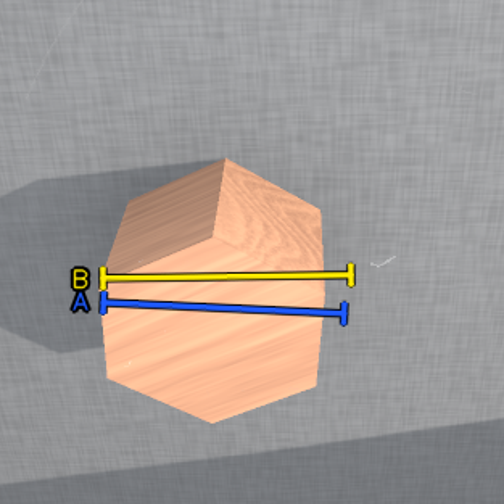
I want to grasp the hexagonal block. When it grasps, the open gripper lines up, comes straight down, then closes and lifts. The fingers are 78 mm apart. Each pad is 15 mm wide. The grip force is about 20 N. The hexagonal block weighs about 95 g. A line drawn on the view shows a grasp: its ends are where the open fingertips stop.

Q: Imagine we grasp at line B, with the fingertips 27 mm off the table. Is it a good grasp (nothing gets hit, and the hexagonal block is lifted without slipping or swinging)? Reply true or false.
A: true
